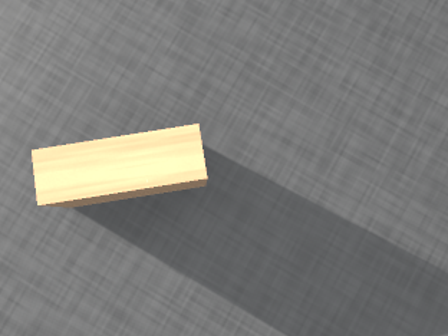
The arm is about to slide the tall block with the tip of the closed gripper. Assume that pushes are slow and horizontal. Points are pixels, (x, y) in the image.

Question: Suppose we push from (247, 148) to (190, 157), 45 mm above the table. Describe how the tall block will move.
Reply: It slides along with almost no turn.
